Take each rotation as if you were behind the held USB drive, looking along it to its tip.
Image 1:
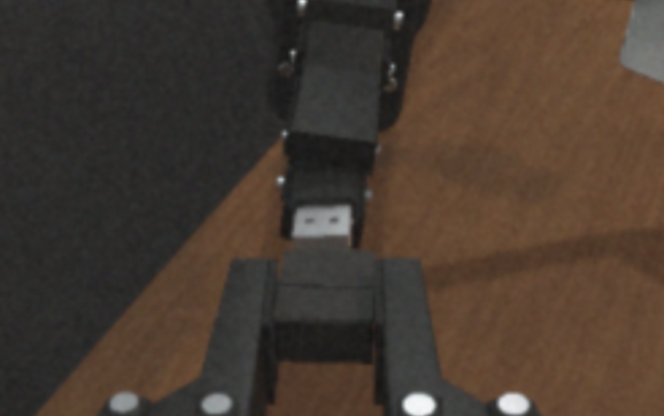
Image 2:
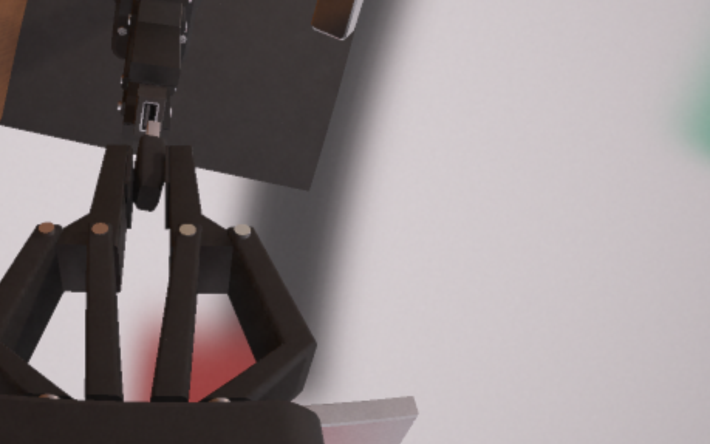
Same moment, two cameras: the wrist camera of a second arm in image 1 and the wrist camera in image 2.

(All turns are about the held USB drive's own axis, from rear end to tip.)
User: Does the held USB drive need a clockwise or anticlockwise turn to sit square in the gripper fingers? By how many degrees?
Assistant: 11.7° anticlockwise

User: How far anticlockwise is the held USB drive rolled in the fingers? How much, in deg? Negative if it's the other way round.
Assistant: -11.7
